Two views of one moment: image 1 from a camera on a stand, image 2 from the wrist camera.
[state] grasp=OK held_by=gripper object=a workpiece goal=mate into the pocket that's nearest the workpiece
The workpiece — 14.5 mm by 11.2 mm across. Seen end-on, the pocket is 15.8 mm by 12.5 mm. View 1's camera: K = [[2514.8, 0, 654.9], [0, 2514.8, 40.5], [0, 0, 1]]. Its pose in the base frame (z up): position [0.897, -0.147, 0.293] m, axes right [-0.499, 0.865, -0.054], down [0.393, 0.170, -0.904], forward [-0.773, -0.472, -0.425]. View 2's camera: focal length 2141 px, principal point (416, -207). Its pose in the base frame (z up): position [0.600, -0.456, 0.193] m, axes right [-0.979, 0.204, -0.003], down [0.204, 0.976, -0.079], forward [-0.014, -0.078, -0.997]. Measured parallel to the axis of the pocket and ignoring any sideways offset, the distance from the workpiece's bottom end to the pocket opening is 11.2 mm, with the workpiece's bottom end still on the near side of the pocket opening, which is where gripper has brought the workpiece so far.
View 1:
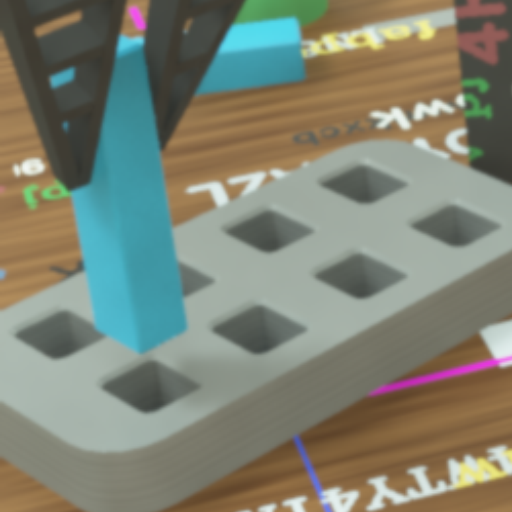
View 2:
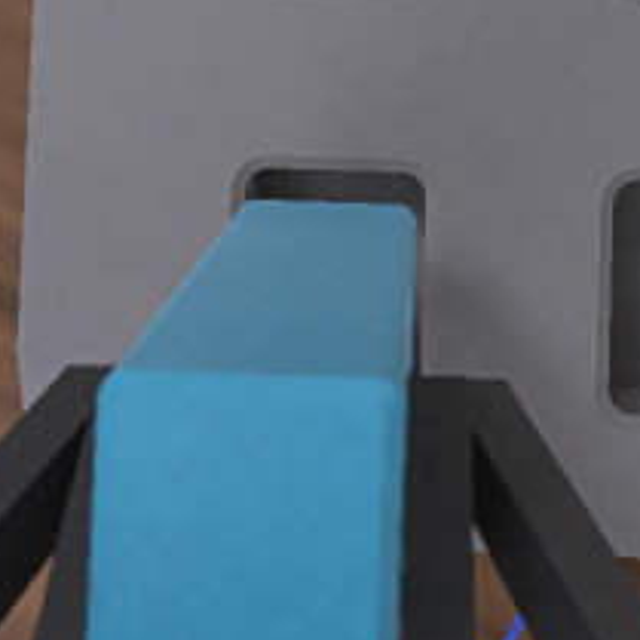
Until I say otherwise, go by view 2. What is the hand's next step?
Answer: It's lined up and straight, so push it straight in.
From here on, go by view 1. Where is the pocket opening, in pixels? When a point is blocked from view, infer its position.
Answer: (150, 382)
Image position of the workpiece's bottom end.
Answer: (142, 331)
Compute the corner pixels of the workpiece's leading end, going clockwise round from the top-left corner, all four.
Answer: (99, 330), (142, 308), (185, 331), (141, 354)
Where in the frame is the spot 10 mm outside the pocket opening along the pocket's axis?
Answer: (142, 336)
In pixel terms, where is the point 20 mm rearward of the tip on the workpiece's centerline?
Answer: (126, 235)
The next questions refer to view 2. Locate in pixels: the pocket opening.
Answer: (331, 289)
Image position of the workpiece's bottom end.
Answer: (324, 318)
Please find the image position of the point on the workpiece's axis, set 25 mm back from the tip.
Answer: (299, 397)
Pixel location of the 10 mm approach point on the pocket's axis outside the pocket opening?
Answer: (325, 312)
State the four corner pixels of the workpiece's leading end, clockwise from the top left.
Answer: (250, 209), (405, 214), (398, 427), (242, 422)
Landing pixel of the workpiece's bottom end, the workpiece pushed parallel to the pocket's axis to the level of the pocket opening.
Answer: (331, 291)
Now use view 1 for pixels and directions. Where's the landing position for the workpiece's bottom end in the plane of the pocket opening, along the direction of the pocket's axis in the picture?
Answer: (150, 382)
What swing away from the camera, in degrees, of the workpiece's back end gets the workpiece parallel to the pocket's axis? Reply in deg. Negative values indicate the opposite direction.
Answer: 0
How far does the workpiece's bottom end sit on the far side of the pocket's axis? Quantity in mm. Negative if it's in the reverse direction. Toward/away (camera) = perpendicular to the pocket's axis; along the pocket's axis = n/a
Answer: -0.1
